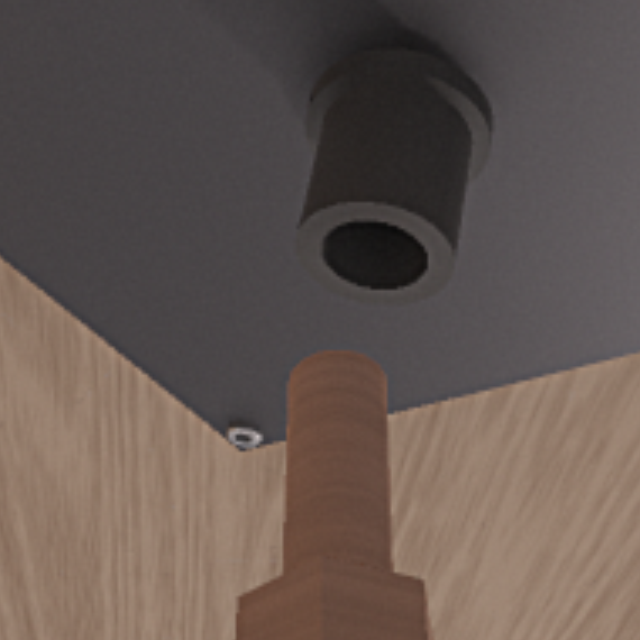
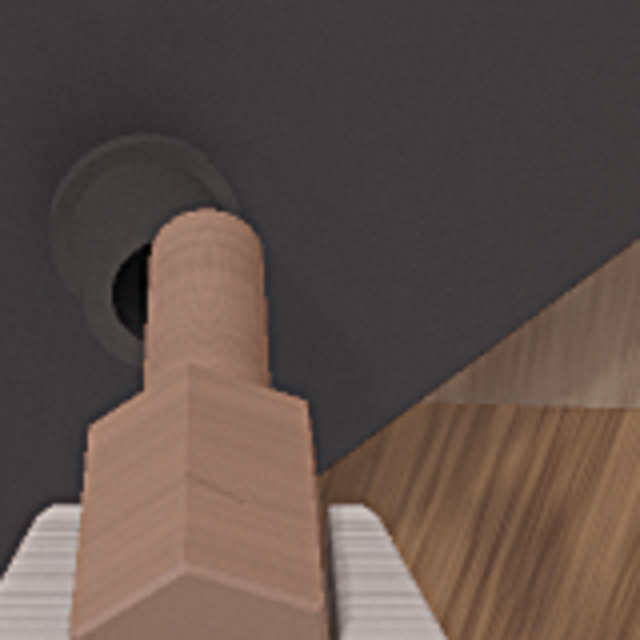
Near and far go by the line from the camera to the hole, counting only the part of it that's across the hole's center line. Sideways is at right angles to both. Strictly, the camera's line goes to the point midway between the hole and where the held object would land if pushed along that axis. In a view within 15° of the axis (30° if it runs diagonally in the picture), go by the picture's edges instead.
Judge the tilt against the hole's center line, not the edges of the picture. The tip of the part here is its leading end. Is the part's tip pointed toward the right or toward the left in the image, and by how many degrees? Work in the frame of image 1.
Toward the left, 8°
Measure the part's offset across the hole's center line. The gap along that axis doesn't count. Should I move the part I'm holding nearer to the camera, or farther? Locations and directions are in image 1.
I should move it nearer.
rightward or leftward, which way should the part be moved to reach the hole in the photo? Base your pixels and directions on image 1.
rightward
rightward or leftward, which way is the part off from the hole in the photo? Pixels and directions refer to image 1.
leftward
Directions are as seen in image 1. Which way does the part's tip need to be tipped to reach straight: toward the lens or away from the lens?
Toward the lens, by 12°.
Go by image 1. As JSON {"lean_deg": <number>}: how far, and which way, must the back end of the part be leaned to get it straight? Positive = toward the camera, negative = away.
{"lean_deg": -12}
